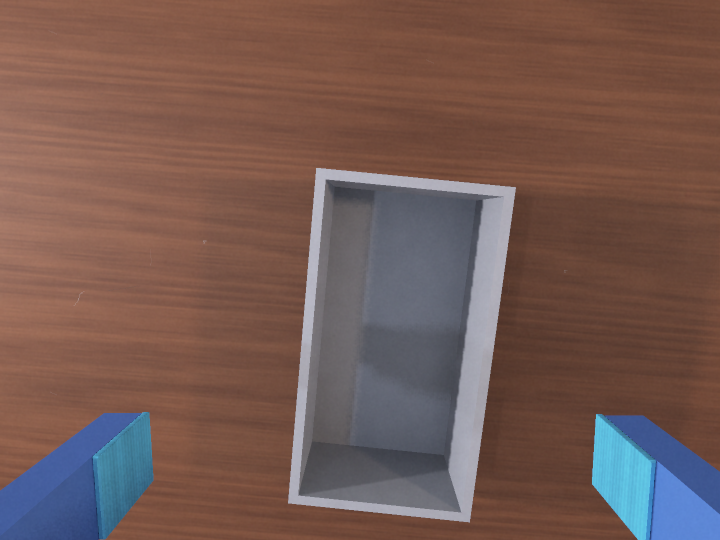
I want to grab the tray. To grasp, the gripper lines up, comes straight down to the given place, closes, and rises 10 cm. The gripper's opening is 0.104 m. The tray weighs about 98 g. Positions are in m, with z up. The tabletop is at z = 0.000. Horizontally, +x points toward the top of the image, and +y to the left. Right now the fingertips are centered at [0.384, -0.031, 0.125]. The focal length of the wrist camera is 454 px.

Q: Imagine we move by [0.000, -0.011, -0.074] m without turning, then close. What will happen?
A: The fingers miss it, and close on air.
